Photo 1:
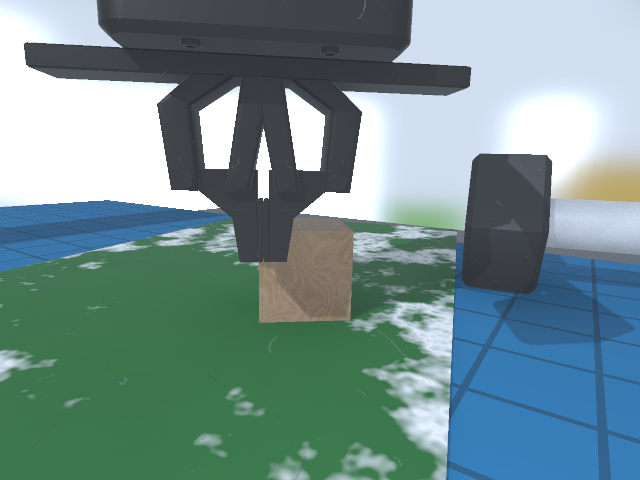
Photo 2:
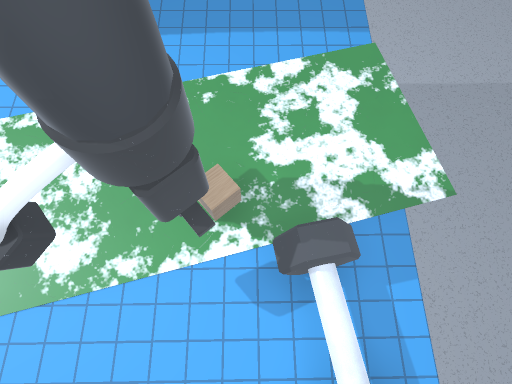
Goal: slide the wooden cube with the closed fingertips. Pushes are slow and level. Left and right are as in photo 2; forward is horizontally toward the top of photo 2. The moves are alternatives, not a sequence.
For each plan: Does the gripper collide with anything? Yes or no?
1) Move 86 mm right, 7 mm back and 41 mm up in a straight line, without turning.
No
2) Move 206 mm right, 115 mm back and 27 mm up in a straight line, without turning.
Yes
